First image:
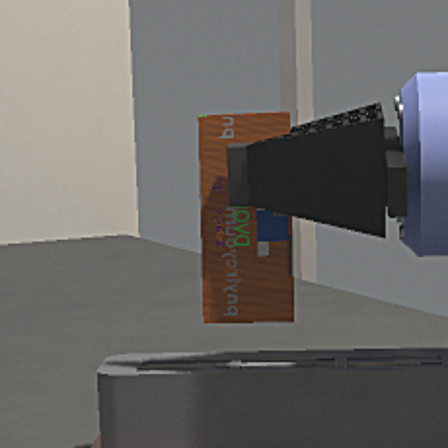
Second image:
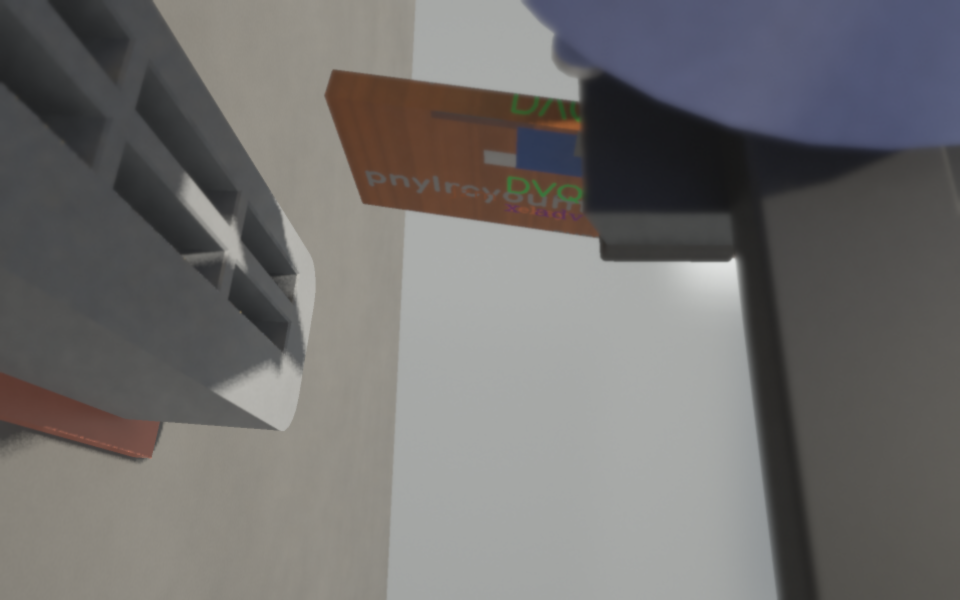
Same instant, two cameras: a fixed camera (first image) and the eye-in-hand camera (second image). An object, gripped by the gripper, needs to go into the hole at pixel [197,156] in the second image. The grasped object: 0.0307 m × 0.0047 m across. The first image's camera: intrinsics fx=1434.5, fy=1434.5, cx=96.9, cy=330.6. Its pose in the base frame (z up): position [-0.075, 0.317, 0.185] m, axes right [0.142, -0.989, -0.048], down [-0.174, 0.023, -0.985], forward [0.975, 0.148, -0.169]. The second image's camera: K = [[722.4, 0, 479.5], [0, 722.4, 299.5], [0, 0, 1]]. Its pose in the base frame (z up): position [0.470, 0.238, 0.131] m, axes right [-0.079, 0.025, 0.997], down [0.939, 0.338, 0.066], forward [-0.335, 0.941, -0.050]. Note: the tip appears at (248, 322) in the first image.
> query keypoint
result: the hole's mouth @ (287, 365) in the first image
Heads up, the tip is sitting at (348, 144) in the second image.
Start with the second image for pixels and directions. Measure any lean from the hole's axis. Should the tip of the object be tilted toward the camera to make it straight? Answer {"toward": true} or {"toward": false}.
{"toward": true}
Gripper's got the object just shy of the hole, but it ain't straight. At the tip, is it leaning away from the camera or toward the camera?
Away
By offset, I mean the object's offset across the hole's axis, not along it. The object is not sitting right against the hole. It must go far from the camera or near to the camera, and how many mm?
Near to the camera, by 16.3 mm.
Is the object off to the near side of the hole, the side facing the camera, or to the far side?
far
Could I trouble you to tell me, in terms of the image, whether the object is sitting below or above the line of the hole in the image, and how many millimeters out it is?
Above, 3.1 mm
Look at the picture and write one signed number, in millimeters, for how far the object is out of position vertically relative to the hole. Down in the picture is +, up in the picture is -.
-3.1 mm
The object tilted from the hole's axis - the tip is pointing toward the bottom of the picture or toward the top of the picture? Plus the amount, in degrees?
up, 5°
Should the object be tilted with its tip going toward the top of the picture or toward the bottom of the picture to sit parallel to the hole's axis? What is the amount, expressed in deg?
down, 5°
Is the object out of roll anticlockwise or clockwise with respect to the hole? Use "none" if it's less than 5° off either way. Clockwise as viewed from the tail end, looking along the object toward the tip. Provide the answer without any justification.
none
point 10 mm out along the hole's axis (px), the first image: (286, 337)
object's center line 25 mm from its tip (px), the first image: (247, 249)
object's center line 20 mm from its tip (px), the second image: (470, 161)
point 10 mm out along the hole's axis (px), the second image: (267, 160)
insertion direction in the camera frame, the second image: [-1.00, -0.07, 0.05]
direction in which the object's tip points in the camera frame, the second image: [-0.98, -0.15, 0.09]
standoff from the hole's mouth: 17.5 mm
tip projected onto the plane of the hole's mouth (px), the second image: (241, 138)
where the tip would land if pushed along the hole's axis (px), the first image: (250, 372)
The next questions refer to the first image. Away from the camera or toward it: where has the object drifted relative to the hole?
Toward it
